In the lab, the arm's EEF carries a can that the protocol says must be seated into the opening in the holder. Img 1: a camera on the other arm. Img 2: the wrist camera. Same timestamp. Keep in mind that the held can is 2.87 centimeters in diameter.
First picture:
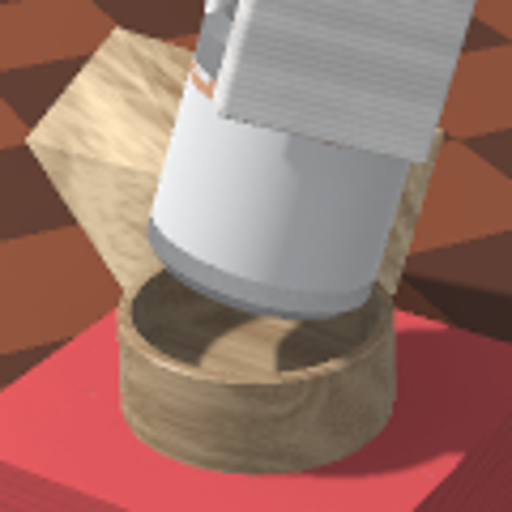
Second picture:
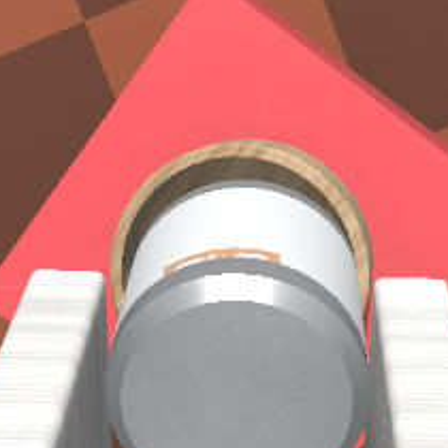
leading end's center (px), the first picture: (254, 274)
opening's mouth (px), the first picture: (255, 307)
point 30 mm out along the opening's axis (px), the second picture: (199, 314)
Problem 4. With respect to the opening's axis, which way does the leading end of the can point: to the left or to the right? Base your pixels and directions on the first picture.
left
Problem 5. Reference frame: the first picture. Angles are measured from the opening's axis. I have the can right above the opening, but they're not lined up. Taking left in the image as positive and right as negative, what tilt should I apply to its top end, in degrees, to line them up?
16°
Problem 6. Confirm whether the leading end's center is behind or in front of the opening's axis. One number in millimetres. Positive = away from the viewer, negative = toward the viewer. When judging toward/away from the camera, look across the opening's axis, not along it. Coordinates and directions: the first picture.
+1.6
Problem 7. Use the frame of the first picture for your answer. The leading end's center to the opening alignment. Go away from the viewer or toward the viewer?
toward
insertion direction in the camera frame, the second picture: [0.12, -0.17, 0.98]
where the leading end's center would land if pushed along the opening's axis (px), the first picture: (255, 300)
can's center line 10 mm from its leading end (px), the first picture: (275, 200)
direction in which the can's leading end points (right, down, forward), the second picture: [0.02, -0.44, 0.90]
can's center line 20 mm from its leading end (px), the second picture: (240, 352)
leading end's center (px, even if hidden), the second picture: (245, 280)
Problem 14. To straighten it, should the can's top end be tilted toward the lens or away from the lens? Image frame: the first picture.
Toward the lens, 7 degrees.
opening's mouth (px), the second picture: (237, 275)
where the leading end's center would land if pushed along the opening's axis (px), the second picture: (249, 275)
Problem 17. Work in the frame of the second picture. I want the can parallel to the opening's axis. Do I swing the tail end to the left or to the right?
left
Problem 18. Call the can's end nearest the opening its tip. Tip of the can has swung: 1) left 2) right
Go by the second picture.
1
